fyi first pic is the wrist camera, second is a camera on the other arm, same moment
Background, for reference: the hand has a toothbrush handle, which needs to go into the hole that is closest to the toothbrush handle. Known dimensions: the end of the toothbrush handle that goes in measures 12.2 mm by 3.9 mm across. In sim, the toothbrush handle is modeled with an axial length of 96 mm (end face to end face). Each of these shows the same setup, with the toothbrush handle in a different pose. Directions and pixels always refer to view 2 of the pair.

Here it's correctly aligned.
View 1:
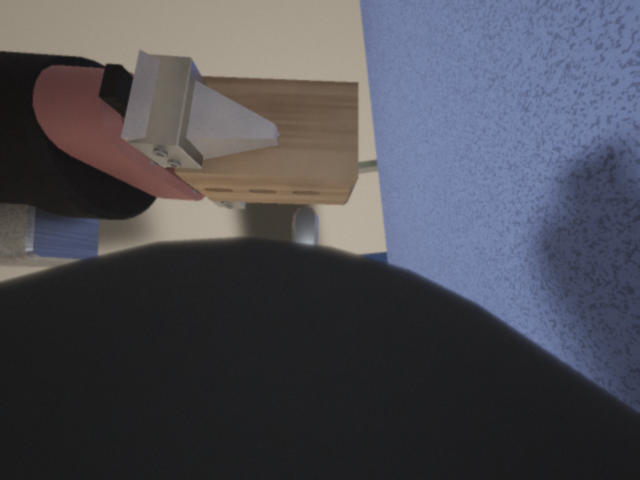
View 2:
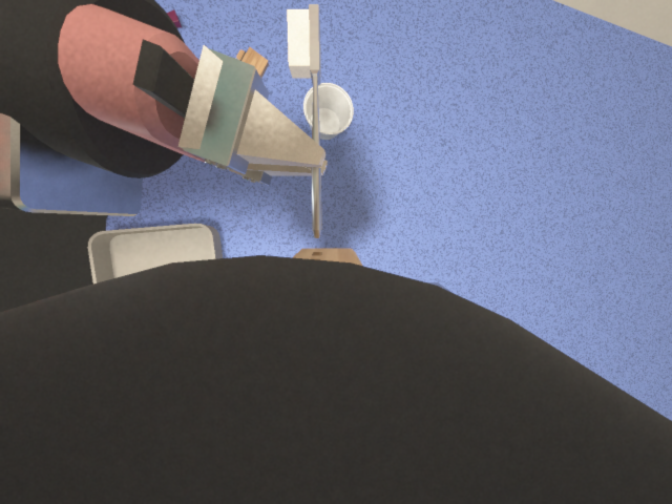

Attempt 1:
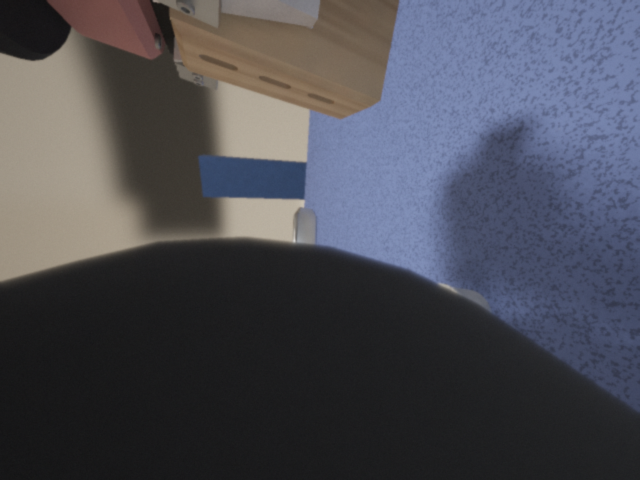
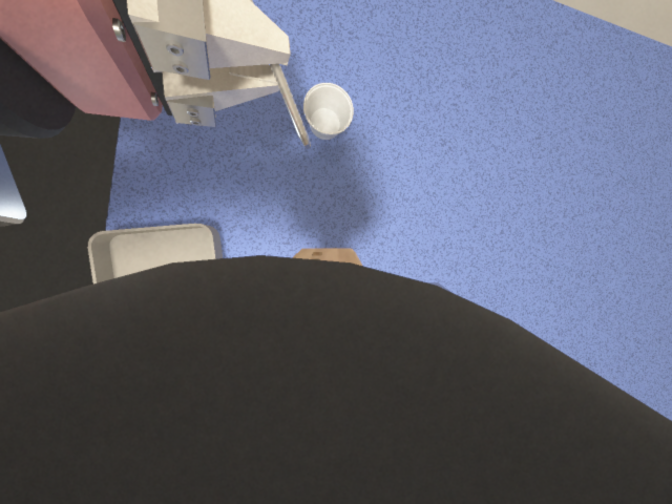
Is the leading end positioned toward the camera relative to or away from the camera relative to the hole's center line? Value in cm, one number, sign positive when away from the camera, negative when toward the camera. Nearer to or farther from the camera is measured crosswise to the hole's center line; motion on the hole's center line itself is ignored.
-0.13

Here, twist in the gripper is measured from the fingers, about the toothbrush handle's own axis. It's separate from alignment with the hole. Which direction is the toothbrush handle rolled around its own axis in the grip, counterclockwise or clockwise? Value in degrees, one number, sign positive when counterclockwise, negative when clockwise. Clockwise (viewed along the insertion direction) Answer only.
-27

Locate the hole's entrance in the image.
[317, 253]

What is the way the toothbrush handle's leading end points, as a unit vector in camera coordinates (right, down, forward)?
[0.37, 0.91, 0.17]
